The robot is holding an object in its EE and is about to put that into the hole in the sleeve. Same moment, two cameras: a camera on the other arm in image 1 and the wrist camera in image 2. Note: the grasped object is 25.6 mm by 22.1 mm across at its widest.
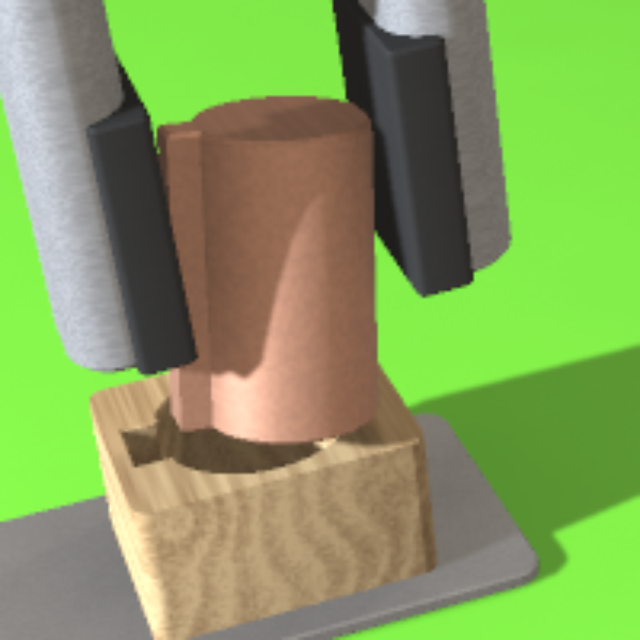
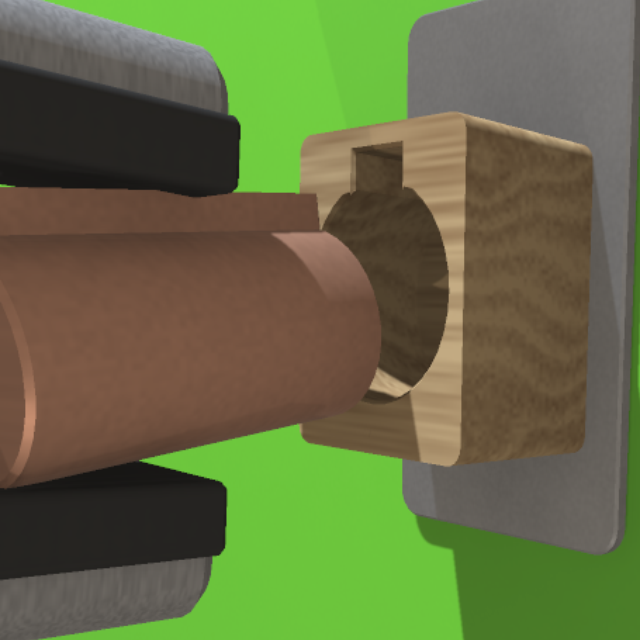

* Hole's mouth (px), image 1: [251, 416]
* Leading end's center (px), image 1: [290, 410]
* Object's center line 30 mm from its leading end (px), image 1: [282, 181]
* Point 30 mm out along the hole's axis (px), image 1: [220, 209]
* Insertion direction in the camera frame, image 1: [0.11, 0.89, 0.45]
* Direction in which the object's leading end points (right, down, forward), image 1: [0.03, 0.96, 0.29]
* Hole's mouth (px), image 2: [374, 291]
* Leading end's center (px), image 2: [315, 322]
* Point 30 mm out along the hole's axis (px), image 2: [95, 272]
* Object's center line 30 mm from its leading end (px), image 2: [50, 354]
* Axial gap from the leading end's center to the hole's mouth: 3.5 mm
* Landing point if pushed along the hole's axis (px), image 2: [341, 323]
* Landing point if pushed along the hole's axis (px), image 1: [294, 433]
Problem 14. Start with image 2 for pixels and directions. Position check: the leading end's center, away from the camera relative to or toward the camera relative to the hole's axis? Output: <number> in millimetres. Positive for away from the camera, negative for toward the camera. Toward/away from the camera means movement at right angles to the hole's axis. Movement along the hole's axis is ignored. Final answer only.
6.4
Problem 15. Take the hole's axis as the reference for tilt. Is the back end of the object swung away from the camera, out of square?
No
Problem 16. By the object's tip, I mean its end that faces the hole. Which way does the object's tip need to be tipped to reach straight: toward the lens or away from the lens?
Toward the lens, by 8°.
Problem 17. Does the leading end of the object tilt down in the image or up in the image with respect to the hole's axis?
Up
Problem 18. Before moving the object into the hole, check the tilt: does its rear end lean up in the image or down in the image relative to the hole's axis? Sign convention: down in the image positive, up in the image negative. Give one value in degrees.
7
